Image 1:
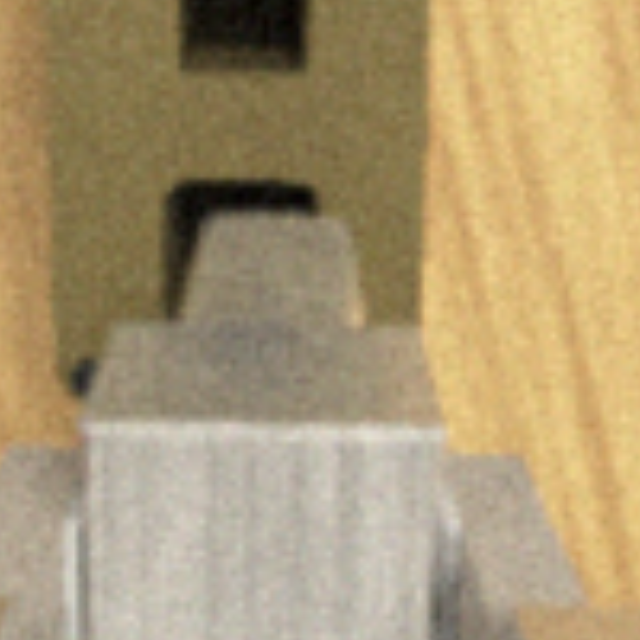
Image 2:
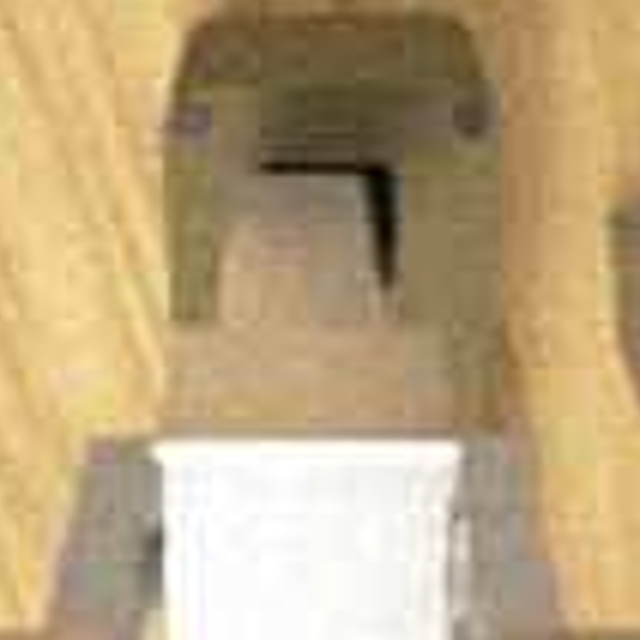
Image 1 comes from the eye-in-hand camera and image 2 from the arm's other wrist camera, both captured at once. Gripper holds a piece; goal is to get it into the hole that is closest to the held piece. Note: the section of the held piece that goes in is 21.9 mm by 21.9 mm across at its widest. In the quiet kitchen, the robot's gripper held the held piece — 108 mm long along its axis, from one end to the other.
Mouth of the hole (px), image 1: [242, 257]
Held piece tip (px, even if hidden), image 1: [274, 287]
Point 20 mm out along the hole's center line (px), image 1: [239, 286]
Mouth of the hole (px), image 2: [327, 229]
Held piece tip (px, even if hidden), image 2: [298, 237]
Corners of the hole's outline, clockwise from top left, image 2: [256, 162], [399, 161], [395, 294], [259, 294]
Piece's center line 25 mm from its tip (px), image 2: [299, 293]
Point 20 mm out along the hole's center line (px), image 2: [329, 274]
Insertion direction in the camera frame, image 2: [0.00, -0.50, 0.86]
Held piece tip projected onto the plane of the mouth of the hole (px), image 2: [298, 216]
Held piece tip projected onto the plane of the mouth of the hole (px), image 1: [274, 273]
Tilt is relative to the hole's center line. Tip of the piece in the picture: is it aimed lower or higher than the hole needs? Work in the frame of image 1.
higher
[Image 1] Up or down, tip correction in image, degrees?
Down 1.6°
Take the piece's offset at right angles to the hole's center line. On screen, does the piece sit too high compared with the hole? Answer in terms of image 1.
No
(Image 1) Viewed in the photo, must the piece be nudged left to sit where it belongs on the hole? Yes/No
Yes
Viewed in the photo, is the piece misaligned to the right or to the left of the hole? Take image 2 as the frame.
Left
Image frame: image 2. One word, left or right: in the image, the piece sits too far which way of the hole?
left
